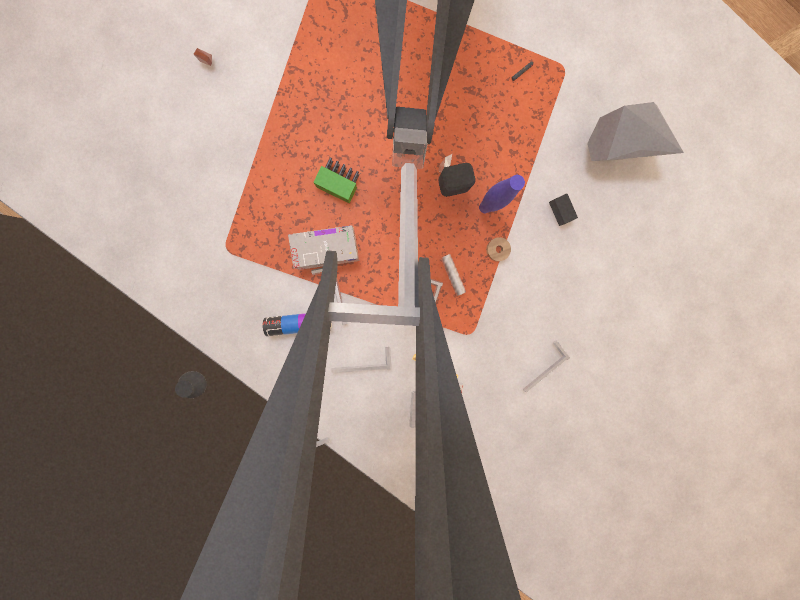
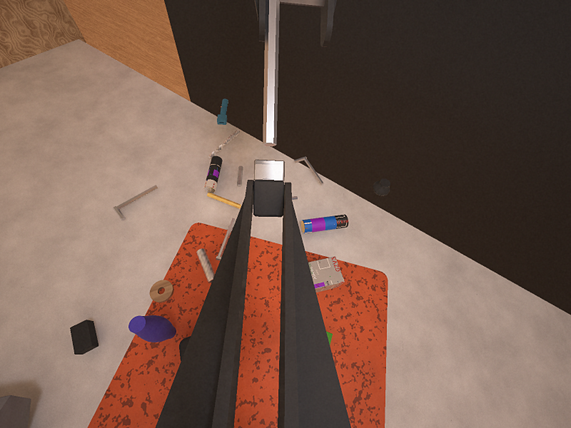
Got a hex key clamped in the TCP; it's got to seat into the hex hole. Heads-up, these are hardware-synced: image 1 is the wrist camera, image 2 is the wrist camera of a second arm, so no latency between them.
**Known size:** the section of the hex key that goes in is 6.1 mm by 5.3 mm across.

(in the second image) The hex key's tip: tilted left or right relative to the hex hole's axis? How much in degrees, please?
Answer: 0 degrees
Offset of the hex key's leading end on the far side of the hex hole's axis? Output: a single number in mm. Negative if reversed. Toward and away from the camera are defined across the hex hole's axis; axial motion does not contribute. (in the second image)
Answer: 0.0
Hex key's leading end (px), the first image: [409, 168]
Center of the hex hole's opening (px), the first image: [409, 155]
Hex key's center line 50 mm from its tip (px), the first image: [408, 273]
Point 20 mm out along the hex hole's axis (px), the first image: [408, 190]
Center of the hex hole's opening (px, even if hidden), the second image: [269, 162]
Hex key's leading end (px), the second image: [269, 145]
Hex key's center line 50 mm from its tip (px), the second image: [272, 29]
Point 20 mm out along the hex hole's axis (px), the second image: [270, 116]
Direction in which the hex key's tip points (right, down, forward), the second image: [-0.02, 1.00, 0.04]
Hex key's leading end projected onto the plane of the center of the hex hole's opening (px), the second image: [269, 162]
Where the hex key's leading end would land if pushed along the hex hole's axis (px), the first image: [409, 155]
